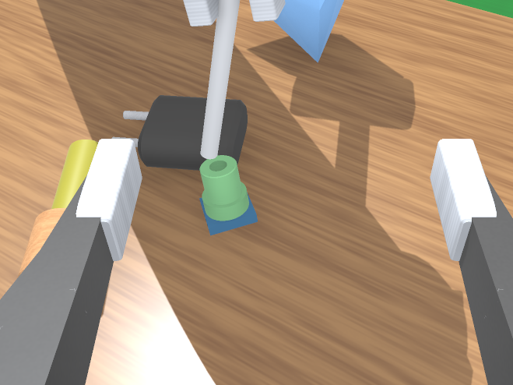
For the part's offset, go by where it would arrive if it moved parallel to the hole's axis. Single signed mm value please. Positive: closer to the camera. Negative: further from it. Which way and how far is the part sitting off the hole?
3
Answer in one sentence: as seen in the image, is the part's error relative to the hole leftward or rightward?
Its error is leftward.
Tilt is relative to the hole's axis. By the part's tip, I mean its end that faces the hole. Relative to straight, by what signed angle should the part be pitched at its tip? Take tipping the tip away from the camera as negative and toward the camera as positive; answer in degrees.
+7°
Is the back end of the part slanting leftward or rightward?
It slants rightward.
